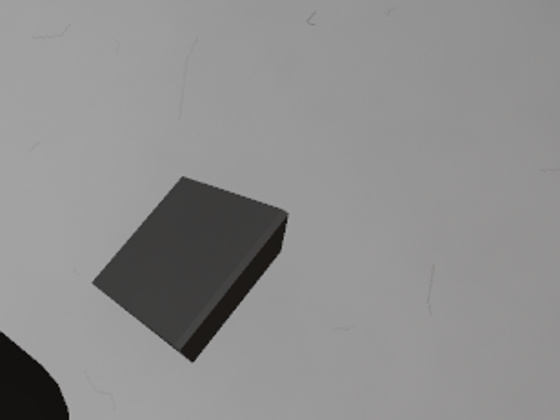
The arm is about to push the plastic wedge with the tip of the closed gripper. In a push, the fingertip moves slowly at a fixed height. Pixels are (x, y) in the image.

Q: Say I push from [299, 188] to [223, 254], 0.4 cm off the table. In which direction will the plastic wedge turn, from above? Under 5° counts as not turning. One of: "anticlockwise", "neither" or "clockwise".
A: neither
